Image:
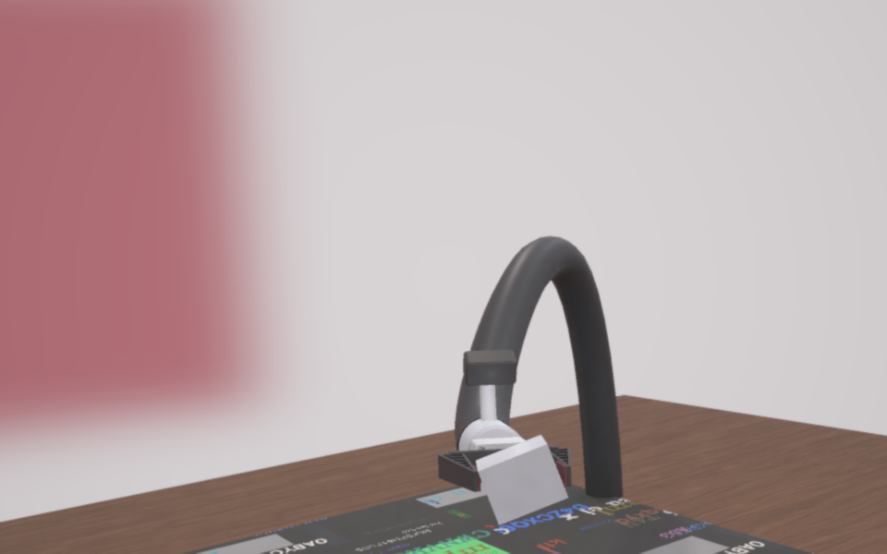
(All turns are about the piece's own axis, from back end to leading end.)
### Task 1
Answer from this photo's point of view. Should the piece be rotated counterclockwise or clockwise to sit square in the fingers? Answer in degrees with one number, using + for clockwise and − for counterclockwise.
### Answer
+20
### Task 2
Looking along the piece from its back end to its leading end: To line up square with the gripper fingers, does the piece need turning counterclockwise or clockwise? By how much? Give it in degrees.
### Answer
counterclockwise, 20°
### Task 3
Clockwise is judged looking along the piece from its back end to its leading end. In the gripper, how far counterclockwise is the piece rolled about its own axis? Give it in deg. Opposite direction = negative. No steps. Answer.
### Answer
-20
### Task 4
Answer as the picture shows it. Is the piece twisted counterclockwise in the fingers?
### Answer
yes
